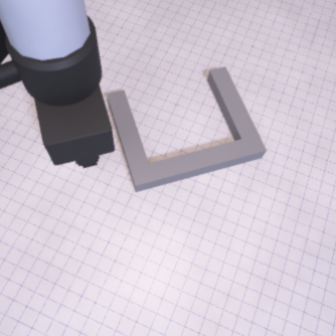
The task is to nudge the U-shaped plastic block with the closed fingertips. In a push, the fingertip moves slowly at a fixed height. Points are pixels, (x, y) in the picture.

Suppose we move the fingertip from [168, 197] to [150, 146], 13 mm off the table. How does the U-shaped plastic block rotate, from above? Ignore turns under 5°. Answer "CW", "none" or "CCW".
CW
